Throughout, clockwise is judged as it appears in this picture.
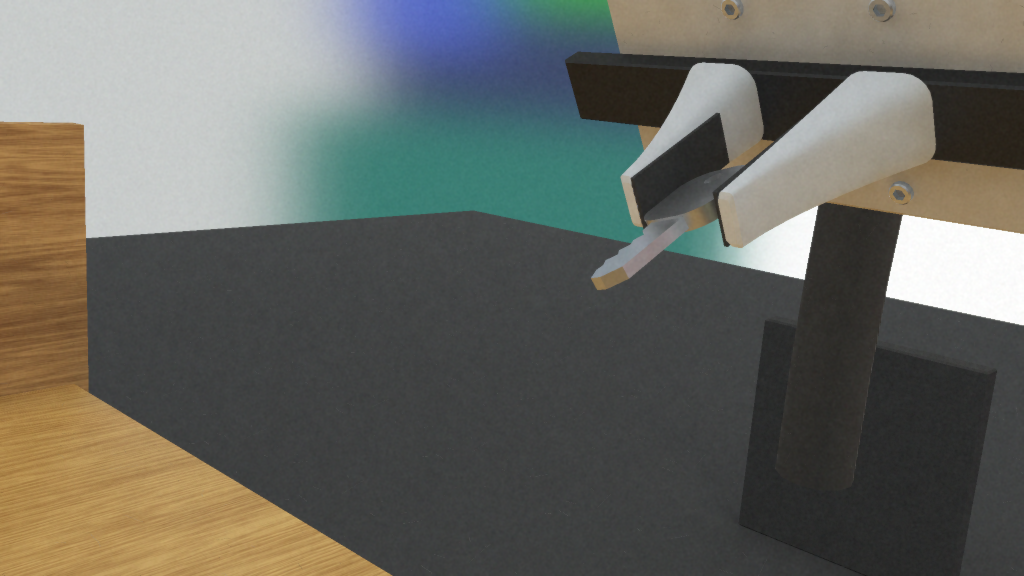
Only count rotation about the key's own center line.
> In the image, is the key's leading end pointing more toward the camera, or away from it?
Toward
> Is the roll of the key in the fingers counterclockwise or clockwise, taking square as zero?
Counterclockwise
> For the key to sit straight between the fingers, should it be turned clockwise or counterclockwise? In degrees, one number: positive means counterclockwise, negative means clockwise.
-19
